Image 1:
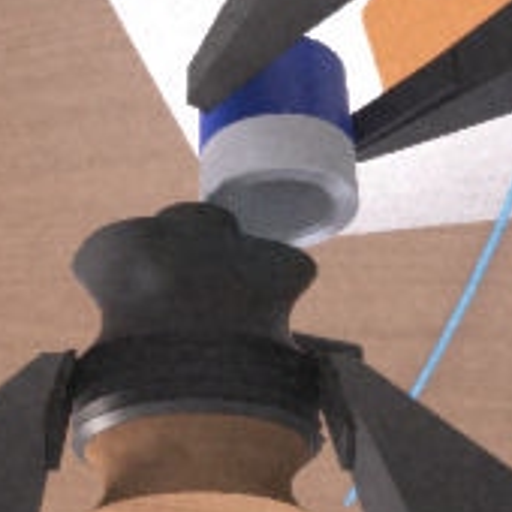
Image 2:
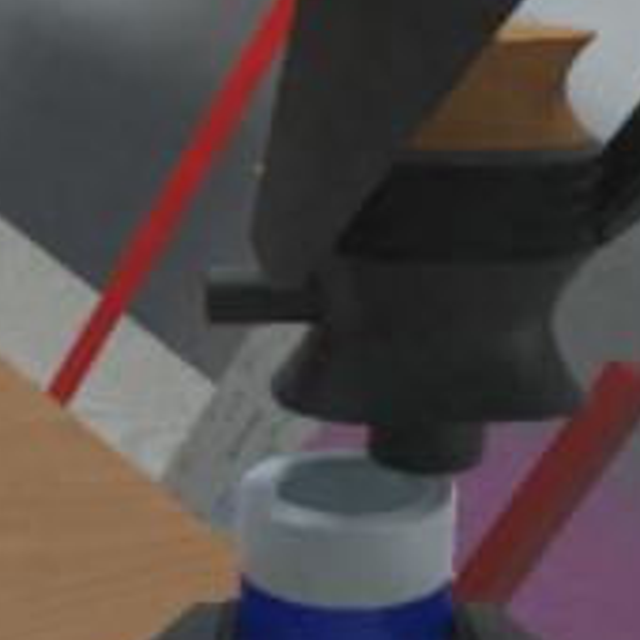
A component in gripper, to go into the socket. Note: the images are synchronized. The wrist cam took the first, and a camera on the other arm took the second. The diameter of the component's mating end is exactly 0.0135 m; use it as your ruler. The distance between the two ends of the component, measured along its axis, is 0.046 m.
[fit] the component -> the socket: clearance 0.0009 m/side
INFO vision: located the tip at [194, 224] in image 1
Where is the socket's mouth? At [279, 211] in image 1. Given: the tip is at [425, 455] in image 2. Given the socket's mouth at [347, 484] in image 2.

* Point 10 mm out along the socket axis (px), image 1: [283, 271]
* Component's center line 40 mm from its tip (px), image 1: [197, 486]
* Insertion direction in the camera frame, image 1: [0.00, -0.88, 0.48]
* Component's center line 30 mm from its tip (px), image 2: [439, 185]
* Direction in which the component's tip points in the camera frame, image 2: [-0.02, 0.93, 0.38]
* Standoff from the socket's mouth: 0.2 mm
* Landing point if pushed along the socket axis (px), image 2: [425, 456]
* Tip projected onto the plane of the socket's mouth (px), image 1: [194, 223]
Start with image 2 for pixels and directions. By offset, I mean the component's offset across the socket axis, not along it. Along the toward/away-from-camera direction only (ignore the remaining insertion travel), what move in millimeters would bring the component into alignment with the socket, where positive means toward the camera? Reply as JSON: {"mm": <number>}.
{"mm": 9.7}
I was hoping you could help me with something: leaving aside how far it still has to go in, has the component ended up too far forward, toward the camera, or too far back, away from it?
back
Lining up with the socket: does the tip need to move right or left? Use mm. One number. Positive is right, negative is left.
-8.4
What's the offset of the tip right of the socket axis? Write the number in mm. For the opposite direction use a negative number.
8.4
